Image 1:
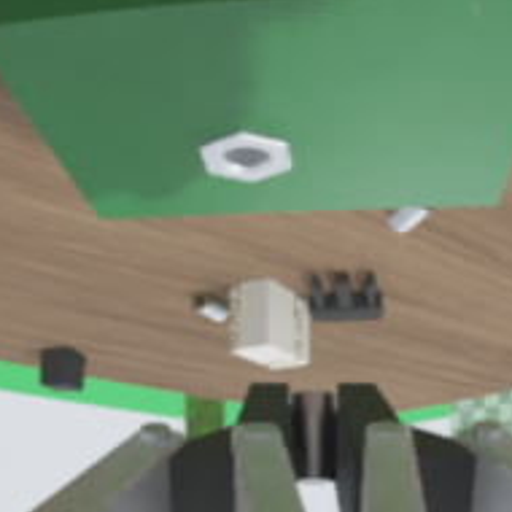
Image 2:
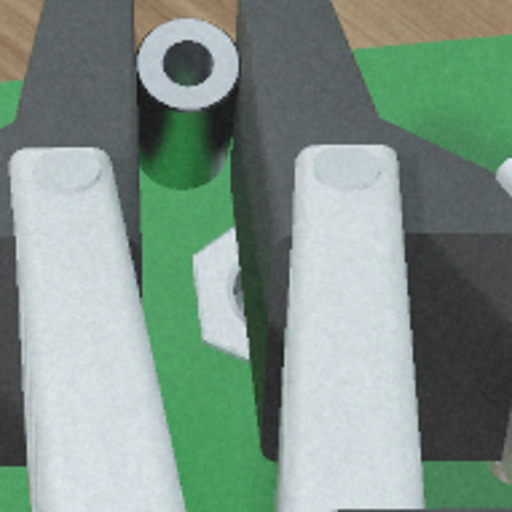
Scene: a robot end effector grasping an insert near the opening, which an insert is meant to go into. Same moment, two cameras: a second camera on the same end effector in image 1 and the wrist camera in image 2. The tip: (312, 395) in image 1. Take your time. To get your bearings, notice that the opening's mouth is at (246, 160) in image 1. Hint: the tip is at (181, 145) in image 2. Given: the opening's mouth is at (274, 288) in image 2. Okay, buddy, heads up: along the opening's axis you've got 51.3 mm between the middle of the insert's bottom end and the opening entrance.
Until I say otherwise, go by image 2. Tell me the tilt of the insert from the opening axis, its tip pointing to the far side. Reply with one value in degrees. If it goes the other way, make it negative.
0

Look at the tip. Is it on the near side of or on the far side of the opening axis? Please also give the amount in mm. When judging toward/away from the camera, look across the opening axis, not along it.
near side, 6.4 mm

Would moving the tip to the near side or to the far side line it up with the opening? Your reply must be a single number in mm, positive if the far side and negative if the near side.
6.4
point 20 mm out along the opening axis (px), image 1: (244, 246)
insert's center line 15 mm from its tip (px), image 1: (313, 475)
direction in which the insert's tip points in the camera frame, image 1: [0.00, -0.95, 0.32]
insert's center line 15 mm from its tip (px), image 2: (187, 71)
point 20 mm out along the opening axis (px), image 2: (290, 227)
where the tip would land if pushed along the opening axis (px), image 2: (166, 320)
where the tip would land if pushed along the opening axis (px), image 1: (308, 151)
